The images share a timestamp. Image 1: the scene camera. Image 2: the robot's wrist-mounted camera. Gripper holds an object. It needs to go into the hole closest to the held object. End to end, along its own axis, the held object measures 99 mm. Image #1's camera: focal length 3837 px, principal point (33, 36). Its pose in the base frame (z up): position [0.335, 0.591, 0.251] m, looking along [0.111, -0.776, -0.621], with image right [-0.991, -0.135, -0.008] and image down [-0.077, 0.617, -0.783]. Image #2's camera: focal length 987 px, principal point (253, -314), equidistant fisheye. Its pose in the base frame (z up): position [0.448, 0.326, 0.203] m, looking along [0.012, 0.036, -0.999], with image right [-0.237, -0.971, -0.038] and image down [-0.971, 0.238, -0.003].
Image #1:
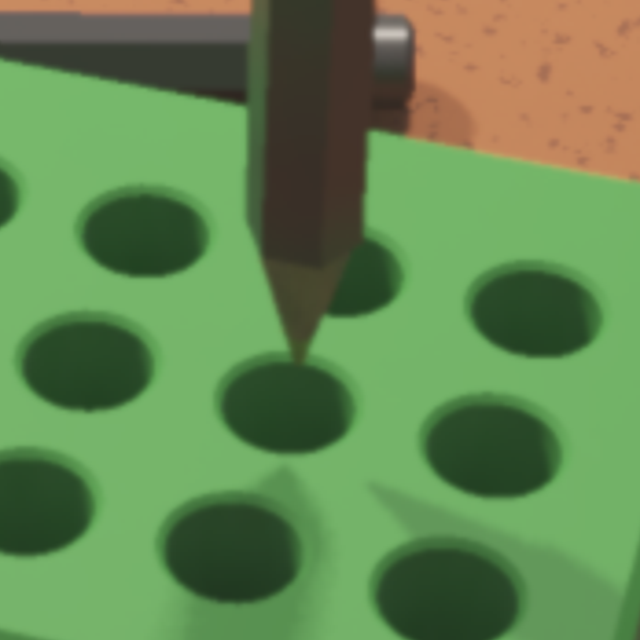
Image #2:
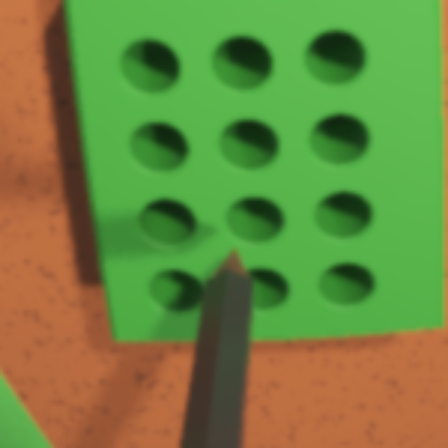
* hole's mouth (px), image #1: (288, 402)
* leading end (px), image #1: (298, 360)
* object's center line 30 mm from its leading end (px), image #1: (310, 77)
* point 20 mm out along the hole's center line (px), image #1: (296, 223)
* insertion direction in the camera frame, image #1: [0.01, 0.78, 0.62]
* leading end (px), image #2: (234, 250)
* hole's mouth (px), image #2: (254, 221)
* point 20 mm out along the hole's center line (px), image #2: (250, 275)
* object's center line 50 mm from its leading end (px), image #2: (215, 415)
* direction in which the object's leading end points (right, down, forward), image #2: [0.04, 0.01, 1.00]
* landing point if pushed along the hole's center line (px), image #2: (236, 228)
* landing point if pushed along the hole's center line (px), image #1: (294, 434)
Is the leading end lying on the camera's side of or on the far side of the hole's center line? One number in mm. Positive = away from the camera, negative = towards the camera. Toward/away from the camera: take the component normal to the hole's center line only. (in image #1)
-3.9
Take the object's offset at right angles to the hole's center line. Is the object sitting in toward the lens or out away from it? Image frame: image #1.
in
